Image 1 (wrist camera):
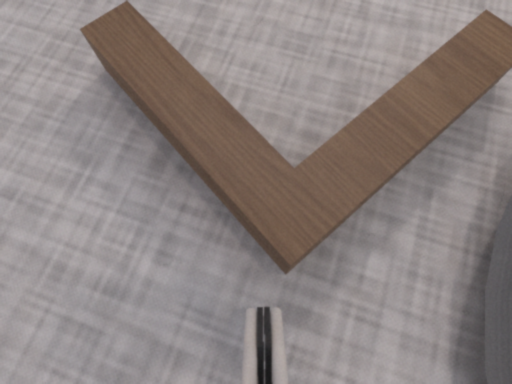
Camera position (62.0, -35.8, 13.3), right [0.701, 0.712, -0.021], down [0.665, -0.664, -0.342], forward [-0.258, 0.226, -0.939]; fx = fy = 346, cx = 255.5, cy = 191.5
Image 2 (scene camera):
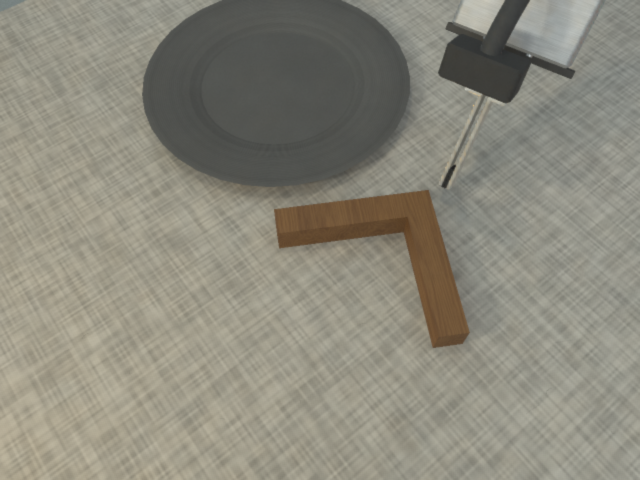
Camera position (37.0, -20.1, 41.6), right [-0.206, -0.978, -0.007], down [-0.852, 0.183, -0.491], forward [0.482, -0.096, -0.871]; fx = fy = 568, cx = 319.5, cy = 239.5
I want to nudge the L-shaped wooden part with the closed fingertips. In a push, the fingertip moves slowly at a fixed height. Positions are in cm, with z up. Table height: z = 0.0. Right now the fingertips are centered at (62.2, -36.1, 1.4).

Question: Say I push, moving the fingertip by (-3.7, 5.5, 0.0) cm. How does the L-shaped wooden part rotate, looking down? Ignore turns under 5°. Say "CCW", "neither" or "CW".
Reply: CCW
